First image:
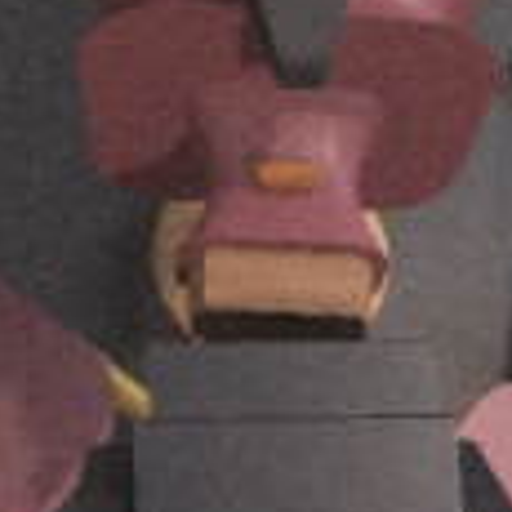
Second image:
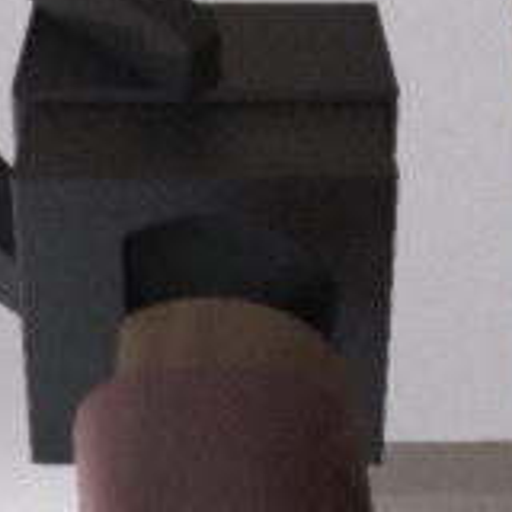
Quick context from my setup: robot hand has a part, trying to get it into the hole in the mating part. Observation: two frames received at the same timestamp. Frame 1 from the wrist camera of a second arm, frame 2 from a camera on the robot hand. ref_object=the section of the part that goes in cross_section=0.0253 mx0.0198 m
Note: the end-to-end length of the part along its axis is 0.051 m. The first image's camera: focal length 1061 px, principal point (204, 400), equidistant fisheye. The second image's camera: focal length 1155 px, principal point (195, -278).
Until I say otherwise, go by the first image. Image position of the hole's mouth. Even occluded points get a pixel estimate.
(280, 381)
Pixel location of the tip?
(279, 330)
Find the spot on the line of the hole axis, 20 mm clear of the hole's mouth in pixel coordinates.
(274, 244)
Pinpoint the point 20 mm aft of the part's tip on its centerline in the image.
(281, 198)
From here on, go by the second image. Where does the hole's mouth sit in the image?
(205, 329)
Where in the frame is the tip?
(209, 401)
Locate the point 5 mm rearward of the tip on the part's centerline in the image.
(209, 457)
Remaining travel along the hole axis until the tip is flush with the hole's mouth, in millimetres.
7.4 mm
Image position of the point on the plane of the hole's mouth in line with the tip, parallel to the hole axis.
(209, 331)
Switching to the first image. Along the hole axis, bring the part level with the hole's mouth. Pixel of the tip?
(281, 382)
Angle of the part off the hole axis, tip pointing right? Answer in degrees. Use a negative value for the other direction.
-4
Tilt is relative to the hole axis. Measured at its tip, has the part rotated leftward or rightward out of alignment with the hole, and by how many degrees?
Leftward, 4°
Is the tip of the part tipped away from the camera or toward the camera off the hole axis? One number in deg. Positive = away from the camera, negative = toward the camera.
-1
